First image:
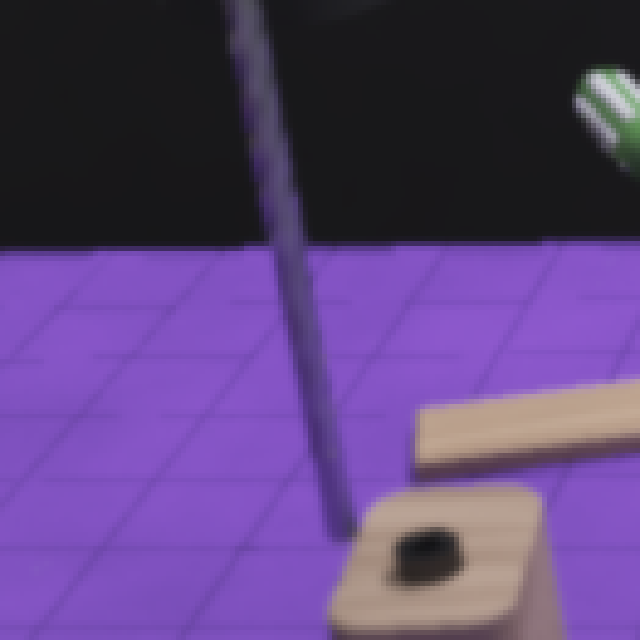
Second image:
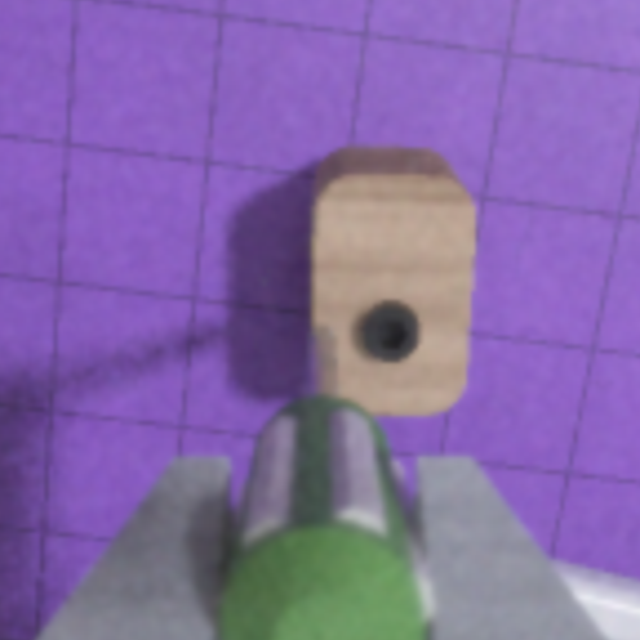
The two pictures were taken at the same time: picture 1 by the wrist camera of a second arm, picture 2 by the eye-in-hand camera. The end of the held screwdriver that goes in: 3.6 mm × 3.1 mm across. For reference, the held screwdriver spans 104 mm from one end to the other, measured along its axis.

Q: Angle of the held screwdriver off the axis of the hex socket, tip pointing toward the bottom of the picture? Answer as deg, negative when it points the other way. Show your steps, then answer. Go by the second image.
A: Tip at (320, 335)
50 mm back along its center line: (321, 421)
If it were straight, that would be at (319, 476)
The difference has a component of 53.5 px toward the top of the picture
At about 10.31 px/mm, that's 53.5 / 10.31 = 5.2 mm
Its back end leans asin(5.2 / 50) = 6° that way, so its tip points toward the bottom of the picture
So: 6
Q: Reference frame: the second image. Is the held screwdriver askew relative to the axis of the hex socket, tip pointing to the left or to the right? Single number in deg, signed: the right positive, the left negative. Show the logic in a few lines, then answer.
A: Tip at (320, 335)
50 mm back along its center line: (321, 421)
If it were straight, that would be at (319, 476)
The difference has a component of 1.9 px to the right
At about 10.88 px/mm, that's 1.9 / 10.88 = 0.2 mm
Its back end leans asin(0.2 / 50) = 0° that way
So: 0
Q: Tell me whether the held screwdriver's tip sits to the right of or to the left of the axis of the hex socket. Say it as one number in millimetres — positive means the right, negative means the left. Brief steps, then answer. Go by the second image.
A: Tip at (320, 335), hex socket at (391, 334)
Gap along the axis ≈ 1.3 mm
Pushed straight in, it lands at (320, 332)
Its miss has a component of 70.5 px to the left
Scale that way ≈ 7.79 px/mm
Offset = 70.5 / 7.79 = 9.1 mm
So: -9.1
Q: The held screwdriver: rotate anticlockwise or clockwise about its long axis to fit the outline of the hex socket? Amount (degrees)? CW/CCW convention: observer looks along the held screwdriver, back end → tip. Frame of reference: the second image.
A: Can't tell exactly from this view: probably between 16 deg clockwise and 22 deg anticlockwise. I'd look again from closer, or from another side.
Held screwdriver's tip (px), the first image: (342, 538)
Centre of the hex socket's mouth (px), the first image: (426, 544)
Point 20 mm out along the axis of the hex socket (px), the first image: (392, 380)
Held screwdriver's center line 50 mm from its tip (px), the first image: (257, 84)
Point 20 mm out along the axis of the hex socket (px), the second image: (399, 379)
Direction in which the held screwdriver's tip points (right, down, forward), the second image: [0.00, -0.24, 0.97]
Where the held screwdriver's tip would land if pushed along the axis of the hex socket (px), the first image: (345, 548)
